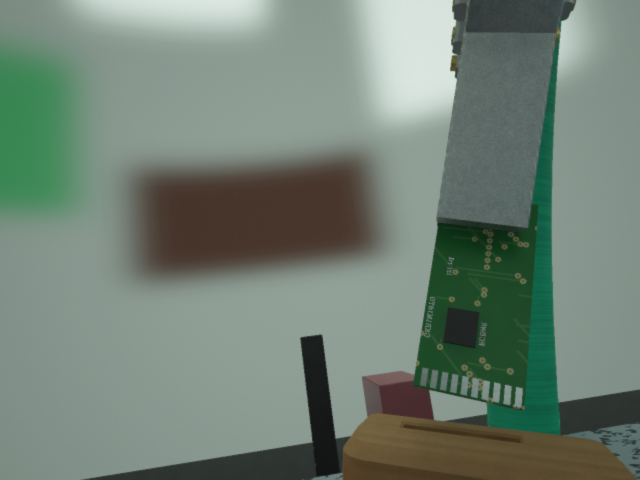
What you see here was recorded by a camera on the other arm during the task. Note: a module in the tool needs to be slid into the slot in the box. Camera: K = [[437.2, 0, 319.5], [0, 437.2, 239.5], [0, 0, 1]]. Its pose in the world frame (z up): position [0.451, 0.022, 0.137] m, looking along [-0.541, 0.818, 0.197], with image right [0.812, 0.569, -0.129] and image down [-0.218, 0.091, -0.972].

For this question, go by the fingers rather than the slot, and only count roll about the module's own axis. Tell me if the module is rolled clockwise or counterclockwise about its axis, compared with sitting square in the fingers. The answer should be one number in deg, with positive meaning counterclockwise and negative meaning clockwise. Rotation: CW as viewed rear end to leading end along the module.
-3

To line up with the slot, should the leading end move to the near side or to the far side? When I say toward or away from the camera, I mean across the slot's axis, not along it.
far side

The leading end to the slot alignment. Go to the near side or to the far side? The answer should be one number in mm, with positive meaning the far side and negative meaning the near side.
3.7

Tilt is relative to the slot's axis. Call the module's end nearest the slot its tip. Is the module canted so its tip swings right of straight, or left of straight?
Left

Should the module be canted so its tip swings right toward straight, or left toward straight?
Right

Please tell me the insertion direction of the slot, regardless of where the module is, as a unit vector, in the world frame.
[-0.19, 0.00, -0.98]

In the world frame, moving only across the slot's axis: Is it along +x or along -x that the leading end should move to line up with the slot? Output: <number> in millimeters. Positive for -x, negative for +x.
2.2

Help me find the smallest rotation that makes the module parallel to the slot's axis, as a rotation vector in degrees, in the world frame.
[19, -1, -4]

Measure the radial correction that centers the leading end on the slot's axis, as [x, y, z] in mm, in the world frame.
[-2.2, 3.1, 0.4]

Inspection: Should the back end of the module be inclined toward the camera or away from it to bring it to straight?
The back end should be inclined 19° toward the camera.

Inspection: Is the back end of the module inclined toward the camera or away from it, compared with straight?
The back end is inclined 19° away from the camera.

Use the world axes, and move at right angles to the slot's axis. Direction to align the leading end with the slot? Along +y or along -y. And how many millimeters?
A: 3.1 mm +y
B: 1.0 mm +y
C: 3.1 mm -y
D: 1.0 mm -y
A
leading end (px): [466, 397]
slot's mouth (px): [459, 431]
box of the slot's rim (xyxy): [402, 421, 521, 442]
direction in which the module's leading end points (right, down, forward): [-0.23, 0.91, -0.35]
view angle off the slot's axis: 73°
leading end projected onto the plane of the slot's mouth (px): [466, 438]
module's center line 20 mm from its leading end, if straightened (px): [466, 297]
